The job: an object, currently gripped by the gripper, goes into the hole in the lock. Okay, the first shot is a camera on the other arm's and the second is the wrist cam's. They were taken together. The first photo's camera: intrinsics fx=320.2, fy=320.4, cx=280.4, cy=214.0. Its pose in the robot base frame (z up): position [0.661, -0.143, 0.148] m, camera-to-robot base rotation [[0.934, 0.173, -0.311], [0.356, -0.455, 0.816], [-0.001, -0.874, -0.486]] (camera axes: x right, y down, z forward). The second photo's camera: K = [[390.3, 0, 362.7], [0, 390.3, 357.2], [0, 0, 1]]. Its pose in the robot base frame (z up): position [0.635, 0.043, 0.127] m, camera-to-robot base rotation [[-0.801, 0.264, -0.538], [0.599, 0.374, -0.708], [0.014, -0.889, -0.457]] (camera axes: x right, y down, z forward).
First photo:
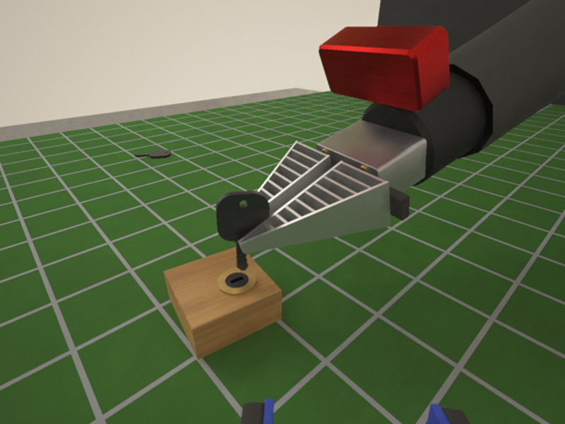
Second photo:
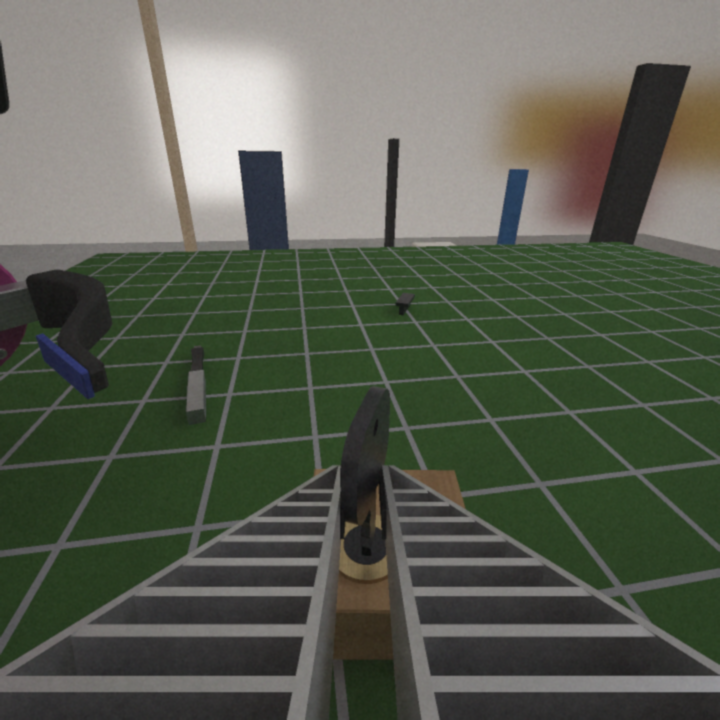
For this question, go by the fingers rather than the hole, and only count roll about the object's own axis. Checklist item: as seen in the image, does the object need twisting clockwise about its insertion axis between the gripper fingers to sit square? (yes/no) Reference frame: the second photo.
No

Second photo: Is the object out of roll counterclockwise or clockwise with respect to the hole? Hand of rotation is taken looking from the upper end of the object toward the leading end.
clockwise

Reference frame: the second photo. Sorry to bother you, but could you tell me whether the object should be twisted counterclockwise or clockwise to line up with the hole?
Counterclockwise

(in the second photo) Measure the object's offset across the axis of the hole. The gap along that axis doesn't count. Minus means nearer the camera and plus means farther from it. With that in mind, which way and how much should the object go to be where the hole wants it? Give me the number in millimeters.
+4.5 mm

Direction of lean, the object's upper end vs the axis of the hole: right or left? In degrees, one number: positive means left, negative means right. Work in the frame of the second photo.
1

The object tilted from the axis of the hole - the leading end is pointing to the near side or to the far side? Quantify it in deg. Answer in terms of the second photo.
3° to the far side

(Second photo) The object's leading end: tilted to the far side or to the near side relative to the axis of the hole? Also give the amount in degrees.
3° to the far side
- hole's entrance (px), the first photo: (236, 279)
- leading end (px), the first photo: (243, 269)
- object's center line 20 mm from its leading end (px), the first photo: (243, 240)
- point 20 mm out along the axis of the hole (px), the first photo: (234, 251)
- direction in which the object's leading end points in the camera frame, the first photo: [-0.05, 0.88, 0.47]
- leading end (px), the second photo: (367, 544)
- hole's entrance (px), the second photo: (366, 543)
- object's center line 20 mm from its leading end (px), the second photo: (367, 495)
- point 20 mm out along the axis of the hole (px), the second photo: (367, 495)
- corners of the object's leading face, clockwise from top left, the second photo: (364, 539), (372, 541), (370, 549), (361, 546)
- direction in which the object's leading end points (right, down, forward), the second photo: [0.00, 0.86, 0.50]
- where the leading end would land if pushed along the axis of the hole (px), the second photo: (366, 557)
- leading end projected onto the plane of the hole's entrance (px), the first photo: (243, 277)
